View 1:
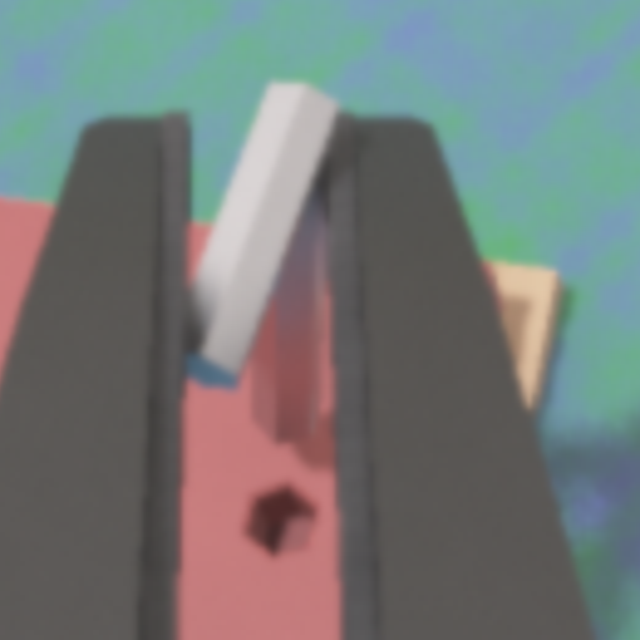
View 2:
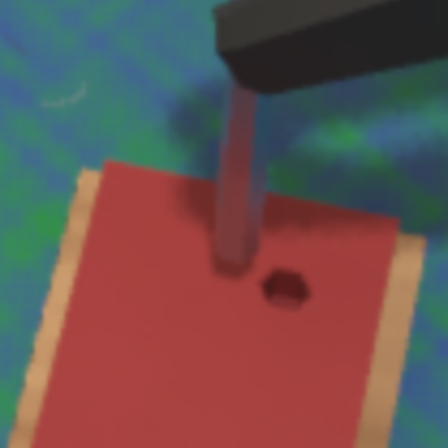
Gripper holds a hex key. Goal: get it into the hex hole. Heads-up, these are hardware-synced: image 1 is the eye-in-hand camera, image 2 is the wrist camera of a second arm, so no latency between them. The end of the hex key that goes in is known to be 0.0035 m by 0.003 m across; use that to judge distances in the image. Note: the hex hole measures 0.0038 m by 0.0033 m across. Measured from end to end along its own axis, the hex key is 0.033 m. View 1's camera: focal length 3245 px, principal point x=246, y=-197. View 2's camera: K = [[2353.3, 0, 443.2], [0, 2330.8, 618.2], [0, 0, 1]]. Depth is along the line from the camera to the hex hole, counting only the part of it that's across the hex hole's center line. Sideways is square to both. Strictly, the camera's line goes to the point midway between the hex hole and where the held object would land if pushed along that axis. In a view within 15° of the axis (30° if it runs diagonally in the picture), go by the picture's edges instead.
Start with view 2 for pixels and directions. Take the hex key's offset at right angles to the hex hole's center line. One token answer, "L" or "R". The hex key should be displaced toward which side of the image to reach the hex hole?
R
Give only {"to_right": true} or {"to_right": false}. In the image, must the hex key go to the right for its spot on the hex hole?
{"to_right": true}
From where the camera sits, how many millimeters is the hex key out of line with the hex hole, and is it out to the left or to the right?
3.9 mm, to the left
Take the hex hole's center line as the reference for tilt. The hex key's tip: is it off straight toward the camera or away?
Toward, by 10.5°.
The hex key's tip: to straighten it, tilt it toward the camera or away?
Away, by 10.5°.
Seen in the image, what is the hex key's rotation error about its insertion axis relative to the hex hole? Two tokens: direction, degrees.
clockwise 6.6
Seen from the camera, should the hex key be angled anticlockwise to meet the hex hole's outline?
Yes
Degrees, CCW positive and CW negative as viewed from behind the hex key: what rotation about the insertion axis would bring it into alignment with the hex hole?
6.6°
